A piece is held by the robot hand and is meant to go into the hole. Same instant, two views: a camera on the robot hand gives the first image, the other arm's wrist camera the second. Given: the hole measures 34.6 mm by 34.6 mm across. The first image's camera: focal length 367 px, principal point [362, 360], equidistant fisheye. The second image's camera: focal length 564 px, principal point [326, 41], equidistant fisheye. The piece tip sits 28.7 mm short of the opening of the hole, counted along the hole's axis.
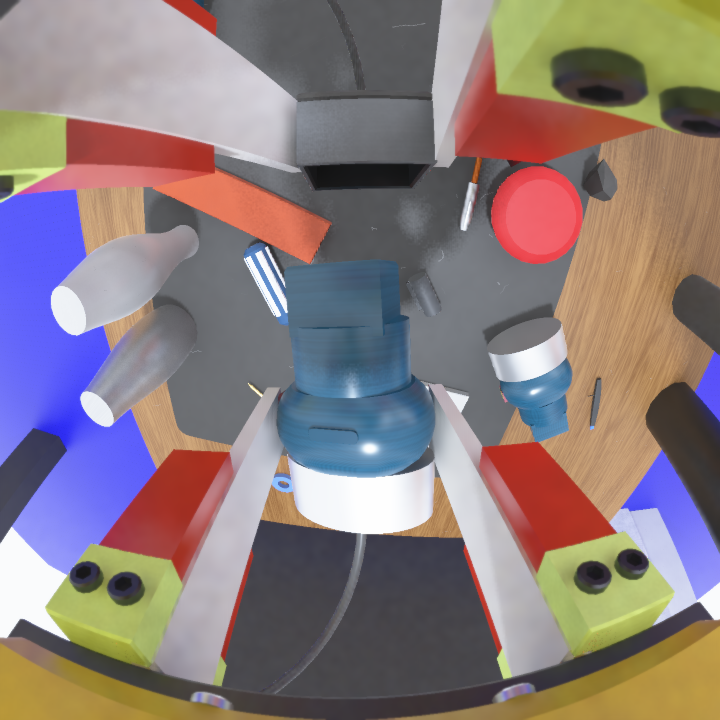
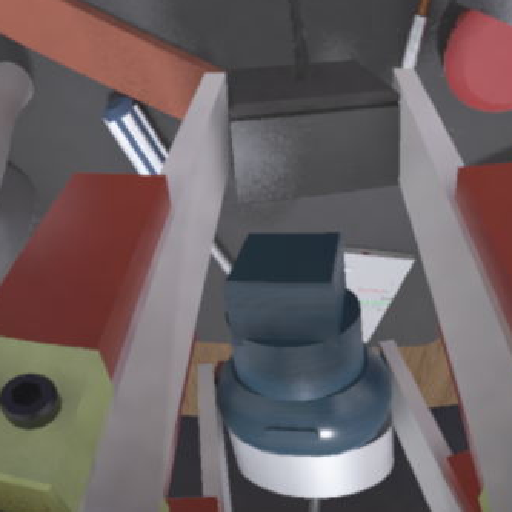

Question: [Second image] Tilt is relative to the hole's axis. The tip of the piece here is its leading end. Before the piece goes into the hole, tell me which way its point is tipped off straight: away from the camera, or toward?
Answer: Away

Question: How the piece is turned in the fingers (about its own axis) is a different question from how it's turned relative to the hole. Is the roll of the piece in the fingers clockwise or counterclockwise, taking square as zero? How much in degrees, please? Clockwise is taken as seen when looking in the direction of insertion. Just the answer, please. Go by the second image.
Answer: 17.3° counterclockwise

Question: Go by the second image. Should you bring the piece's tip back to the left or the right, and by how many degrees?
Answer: The right, 1.9°

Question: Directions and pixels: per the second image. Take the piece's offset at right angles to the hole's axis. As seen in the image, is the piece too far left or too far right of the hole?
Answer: Too far left

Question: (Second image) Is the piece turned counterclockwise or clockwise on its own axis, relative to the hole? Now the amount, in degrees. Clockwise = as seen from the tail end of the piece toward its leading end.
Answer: 17.3° counterclockwise
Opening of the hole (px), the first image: [365, 177]
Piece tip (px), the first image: [345, 263]
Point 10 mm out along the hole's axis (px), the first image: [366, 206]
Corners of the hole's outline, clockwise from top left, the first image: [306, 166], [427, 164], [409, 188], [317, 190]
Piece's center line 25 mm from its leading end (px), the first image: [349, 336]
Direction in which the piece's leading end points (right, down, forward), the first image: [-0.06, -0.97, -0.23]
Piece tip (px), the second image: [285, 256]
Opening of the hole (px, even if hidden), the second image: [307, 165]
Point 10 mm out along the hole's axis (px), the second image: [309, 199]
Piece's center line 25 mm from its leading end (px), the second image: [294, 323]
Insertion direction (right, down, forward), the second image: [-0.04, -0.98, -0.17]
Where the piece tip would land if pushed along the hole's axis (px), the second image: [278, 165]
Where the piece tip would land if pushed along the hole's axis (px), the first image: [342, 180]
